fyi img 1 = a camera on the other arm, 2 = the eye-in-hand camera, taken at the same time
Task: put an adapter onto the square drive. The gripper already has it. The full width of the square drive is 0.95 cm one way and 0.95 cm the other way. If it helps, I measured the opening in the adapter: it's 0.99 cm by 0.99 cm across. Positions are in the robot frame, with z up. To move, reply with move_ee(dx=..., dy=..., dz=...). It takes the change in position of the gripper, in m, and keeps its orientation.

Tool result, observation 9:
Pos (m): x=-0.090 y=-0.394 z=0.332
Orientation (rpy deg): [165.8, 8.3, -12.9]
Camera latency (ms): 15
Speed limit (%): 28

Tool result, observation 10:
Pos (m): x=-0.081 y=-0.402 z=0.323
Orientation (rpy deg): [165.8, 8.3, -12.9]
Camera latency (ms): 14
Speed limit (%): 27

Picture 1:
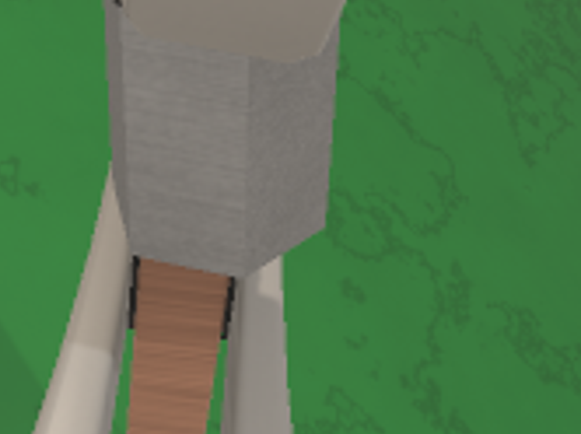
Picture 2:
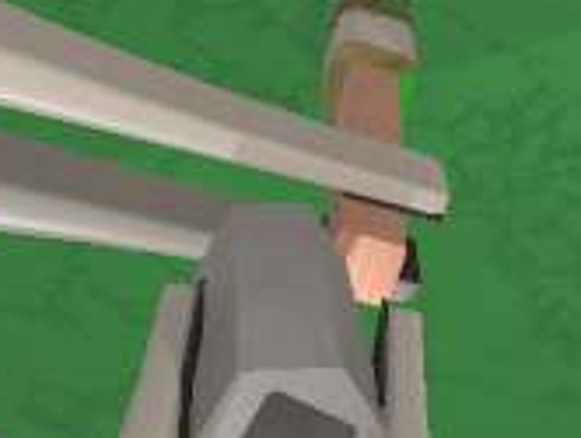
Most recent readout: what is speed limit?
27%
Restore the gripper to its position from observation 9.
move_ee(dx=-0.009, dy=0.008, dz=0.009)
